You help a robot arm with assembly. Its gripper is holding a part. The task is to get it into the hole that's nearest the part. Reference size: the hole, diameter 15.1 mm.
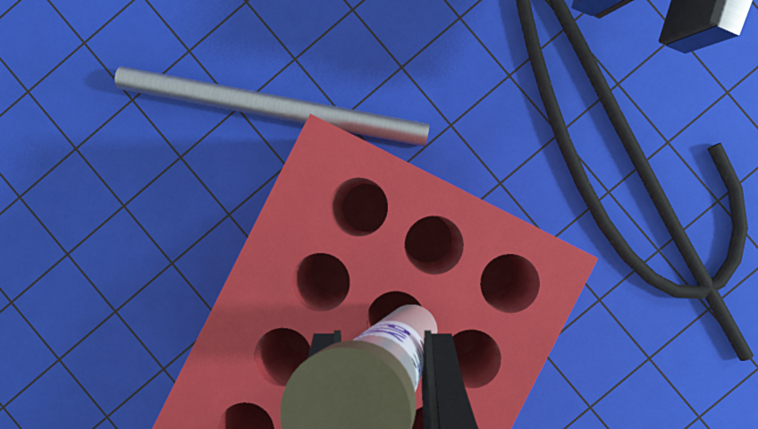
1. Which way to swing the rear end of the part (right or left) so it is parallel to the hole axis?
right
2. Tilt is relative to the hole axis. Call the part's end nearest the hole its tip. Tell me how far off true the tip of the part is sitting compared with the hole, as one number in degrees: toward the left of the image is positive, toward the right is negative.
-6°
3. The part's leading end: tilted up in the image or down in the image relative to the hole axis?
down
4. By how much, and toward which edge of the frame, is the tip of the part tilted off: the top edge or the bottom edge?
4° toward the bottom edge
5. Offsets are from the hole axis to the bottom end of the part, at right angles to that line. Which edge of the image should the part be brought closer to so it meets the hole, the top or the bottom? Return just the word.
top
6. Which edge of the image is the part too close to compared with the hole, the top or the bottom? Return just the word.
bottom
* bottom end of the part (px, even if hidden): [412, 329]
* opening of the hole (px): [395, 320]
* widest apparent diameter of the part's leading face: 47 px
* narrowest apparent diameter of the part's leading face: 45 px
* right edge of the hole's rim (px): [425, 320]
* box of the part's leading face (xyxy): [389, 306, 434, 353]
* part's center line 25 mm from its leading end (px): [401, 343]
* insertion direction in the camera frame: [0.03, -0.01, 1.00]
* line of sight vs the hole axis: 10°
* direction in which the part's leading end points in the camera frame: [0.14, 0.07, 0.99]
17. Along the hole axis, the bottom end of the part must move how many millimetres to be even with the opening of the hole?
Can't tell exactly when looking along the axis: about 0 to 13 mm. A side view would help.
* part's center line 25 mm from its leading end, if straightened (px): [414, 352]
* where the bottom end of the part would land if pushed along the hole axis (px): [411, 326]
